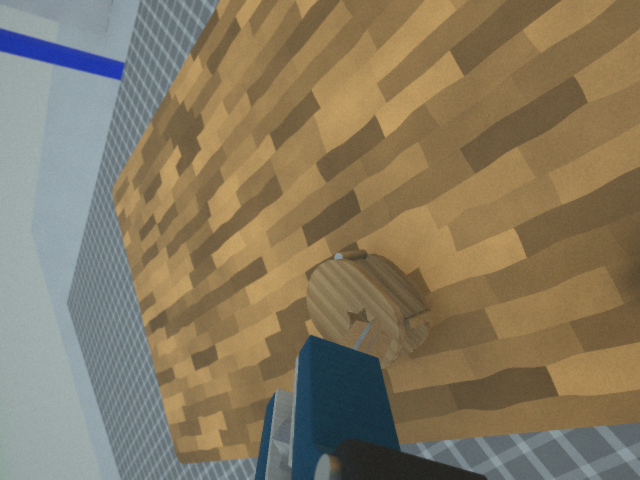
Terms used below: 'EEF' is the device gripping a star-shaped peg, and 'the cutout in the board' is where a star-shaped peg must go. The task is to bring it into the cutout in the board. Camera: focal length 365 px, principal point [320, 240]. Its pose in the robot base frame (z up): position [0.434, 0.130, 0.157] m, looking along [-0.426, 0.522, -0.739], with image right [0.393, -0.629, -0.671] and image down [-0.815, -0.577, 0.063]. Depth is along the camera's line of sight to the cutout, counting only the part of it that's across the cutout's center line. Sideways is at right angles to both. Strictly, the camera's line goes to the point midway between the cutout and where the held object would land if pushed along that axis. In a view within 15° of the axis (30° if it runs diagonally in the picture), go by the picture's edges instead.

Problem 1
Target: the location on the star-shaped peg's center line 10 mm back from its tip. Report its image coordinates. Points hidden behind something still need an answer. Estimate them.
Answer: [363, 350]
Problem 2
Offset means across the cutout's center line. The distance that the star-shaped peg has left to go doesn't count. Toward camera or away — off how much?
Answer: 30.0 mm toward the camera.
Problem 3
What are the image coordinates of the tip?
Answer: [373, 333]
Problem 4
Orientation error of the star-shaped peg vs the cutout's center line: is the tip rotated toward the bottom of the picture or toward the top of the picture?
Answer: up
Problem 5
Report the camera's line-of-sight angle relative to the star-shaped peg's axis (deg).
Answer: 35 degrees
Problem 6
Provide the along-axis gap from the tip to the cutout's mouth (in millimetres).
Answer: 31.5 mm
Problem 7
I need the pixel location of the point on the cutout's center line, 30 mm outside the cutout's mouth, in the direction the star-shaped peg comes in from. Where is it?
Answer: [312, 344]
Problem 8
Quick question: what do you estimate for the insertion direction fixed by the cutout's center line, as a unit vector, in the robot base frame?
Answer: [0.00, 0.00, -1.00]
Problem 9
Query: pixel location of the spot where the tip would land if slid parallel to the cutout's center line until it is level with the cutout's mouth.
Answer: [419, 312]
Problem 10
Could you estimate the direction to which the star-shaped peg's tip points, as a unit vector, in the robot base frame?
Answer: [0.02, 0.35, -0.94]
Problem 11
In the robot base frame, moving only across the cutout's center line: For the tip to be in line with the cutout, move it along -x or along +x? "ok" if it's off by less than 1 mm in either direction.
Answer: -x
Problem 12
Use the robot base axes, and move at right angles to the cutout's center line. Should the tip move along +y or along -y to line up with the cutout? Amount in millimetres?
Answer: +y, 17.9 mm
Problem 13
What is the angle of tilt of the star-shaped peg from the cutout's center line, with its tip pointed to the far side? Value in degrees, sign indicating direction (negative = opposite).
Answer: 9
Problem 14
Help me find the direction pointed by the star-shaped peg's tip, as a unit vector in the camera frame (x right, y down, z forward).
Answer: [0.42, -0.28, 0.86]
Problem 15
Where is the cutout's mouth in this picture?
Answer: [359, 325]
